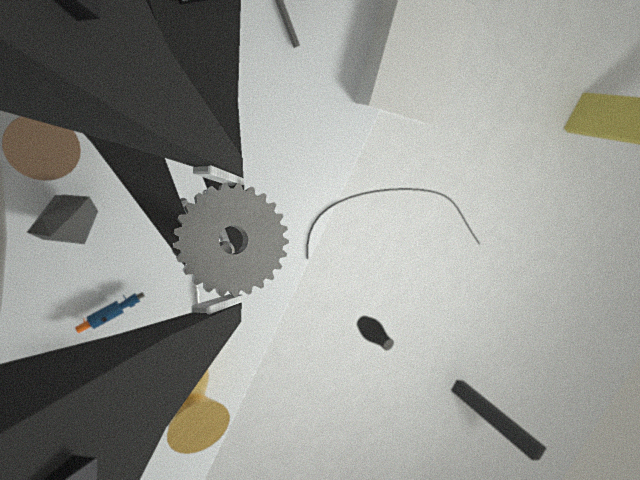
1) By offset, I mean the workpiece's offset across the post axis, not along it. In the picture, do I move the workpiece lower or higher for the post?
Move it lower in the picture.

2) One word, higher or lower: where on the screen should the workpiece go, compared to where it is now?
lower

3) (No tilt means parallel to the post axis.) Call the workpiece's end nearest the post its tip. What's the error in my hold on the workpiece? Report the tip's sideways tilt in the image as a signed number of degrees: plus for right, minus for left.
5°

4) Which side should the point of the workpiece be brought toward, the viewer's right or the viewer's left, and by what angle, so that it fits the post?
The viewer's left, 5°

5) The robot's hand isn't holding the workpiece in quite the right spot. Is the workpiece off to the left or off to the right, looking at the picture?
It's off to the right.
